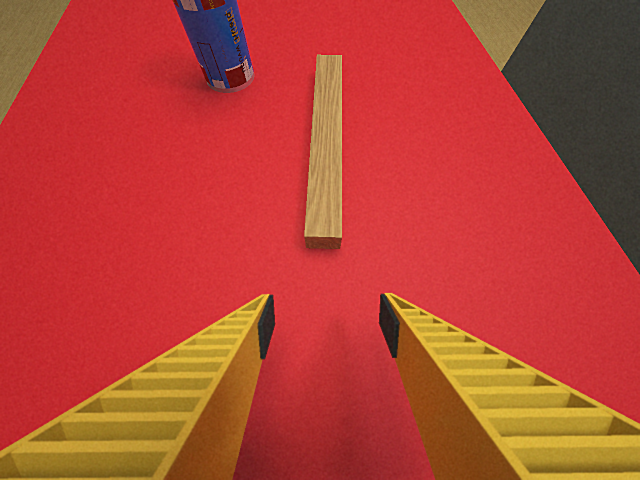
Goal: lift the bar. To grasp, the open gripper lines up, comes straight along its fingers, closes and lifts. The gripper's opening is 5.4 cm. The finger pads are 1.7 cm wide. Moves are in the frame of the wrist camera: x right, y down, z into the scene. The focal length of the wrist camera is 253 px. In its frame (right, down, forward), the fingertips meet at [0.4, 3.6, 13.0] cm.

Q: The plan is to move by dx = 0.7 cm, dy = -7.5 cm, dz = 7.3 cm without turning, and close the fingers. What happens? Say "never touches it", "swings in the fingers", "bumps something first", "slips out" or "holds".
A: holds

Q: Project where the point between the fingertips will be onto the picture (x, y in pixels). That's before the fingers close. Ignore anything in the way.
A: [332, 190]

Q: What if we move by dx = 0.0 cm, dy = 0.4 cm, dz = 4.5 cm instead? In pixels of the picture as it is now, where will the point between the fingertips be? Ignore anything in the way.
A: [325, 296]

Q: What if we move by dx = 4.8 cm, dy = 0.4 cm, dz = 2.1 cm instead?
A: [406, 305]
